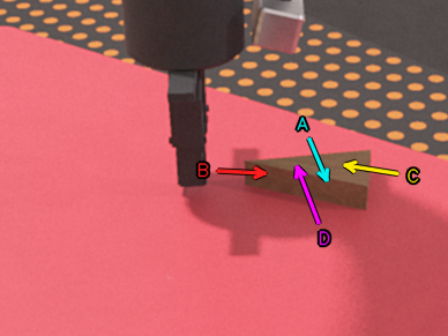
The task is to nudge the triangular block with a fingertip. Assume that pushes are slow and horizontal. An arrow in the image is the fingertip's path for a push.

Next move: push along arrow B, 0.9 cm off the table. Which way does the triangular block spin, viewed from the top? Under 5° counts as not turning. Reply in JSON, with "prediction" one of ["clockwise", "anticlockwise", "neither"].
{"prediction": "neither"}

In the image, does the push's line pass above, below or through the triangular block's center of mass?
Through it

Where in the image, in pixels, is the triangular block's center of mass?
[327, 177]
